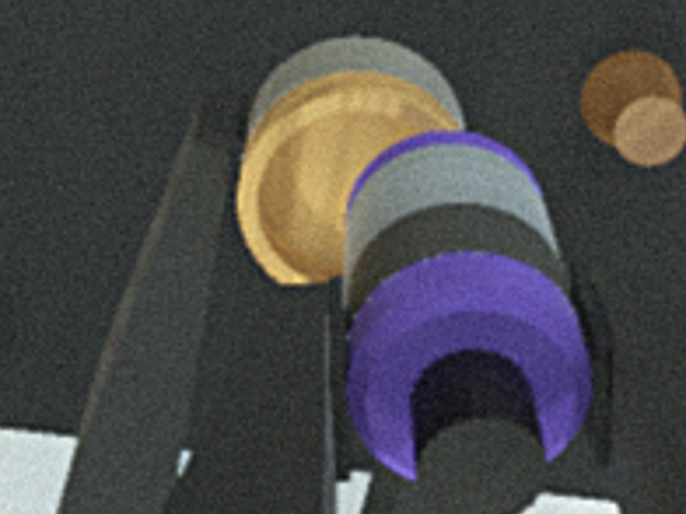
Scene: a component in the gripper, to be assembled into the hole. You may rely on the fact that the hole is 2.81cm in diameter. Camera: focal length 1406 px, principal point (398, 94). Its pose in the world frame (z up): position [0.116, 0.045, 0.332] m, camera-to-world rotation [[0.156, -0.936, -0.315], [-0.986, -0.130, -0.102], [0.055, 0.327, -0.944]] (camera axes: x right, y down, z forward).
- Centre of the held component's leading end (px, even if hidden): (443, 213)
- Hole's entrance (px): (358, 203)
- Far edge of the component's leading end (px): (449, 285)
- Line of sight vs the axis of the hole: 27°
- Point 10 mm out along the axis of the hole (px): (359, 237)
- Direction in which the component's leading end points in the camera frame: [-0.04, -0.39, 0.92]
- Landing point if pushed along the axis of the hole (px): (438, 181)
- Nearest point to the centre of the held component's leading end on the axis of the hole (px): (359, 236)
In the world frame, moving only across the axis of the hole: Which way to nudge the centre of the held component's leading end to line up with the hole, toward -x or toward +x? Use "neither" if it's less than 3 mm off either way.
-x
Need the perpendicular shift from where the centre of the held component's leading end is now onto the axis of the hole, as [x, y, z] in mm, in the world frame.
[-4.9, 10.6, -0.3]
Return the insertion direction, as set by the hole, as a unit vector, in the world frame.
[0.05, -0.01, -1.00]
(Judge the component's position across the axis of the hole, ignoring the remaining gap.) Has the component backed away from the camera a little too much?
No
